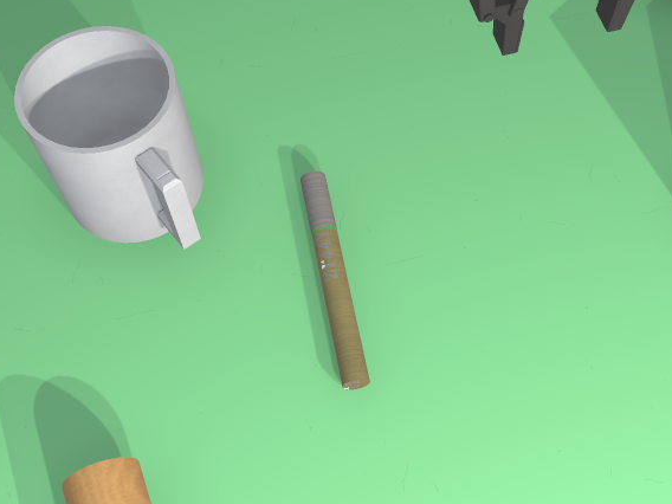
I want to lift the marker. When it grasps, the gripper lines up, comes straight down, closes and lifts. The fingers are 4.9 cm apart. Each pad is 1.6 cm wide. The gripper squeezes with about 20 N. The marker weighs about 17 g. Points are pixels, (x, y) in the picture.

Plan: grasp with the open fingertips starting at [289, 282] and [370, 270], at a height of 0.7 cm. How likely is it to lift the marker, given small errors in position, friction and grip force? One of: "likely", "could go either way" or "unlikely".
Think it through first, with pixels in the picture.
Way in: clear.
The fingers overlap it by 0.9 cm from their tips.
Width at the pads: 1.5 cm
Once gripped, the pads press on it head-on.
Weight: about 17 g
Center of mass: [333, 274], 0.0 cm horizontally from the middle of where it's gripped
The pads can hold that.
Answer: likely
